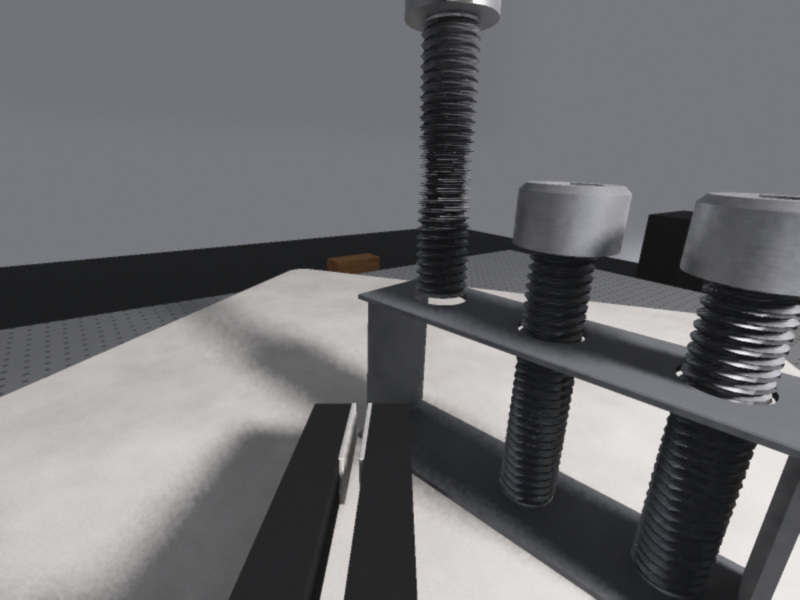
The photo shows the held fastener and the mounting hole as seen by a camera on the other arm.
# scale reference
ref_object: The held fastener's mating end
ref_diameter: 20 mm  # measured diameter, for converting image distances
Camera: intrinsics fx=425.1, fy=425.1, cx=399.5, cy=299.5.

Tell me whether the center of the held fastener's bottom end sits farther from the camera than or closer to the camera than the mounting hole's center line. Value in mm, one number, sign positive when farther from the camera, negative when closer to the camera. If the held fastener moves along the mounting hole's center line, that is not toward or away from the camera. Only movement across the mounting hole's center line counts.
-3

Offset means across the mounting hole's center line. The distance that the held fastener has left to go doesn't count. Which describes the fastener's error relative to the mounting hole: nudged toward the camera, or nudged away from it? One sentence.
It's nudged toward the camera.

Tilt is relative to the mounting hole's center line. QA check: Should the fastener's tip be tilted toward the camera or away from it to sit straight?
The tip should be tilted 2° away from the camera.

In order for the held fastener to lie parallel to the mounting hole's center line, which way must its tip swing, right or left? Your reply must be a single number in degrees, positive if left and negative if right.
1

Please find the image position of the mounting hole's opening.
(439, 296)

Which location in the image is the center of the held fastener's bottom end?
(440, 292)

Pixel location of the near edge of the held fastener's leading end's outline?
(440, 298)

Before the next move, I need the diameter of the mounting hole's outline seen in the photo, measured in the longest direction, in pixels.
54

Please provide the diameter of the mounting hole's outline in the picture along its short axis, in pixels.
16

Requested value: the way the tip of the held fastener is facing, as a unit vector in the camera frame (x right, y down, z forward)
[-0.01, 0.96, 0.28]

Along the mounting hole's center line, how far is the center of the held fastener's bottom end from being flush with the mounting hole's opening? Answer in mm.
3 mm

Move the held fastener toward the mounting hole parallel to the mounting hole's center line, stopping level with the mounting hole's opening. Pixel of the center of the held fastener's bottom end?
(440, 298)

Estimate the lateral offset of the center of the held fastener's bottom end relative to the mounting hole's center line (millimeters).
3
